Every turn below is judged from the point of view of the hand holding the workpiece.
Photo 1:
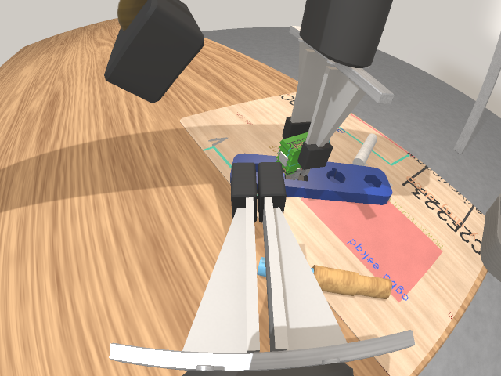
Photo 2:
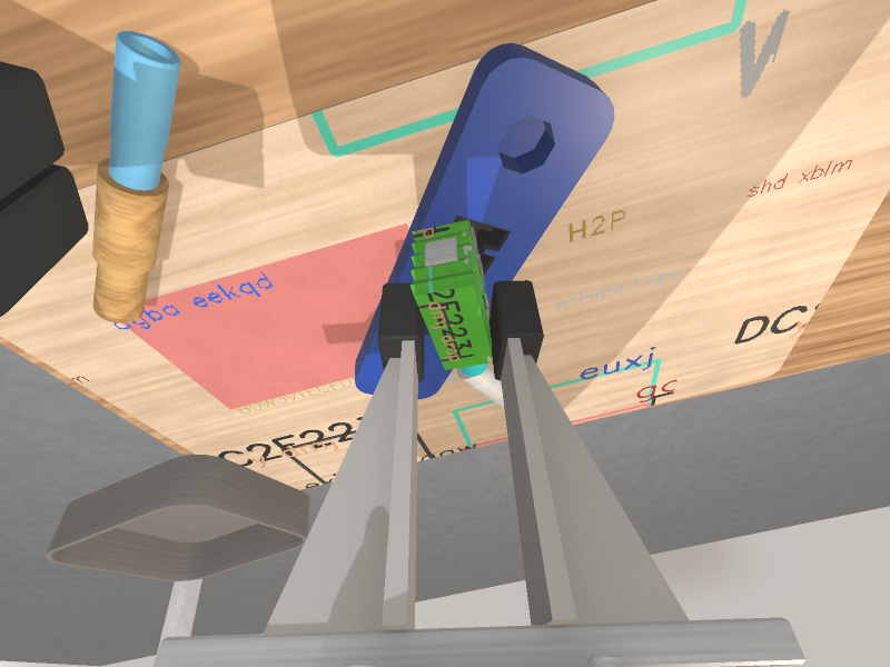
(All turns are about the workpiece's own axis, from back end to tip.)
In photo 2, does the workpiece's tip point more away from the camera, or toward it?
away
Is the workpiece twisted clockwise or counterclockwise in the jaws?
counterclockwise
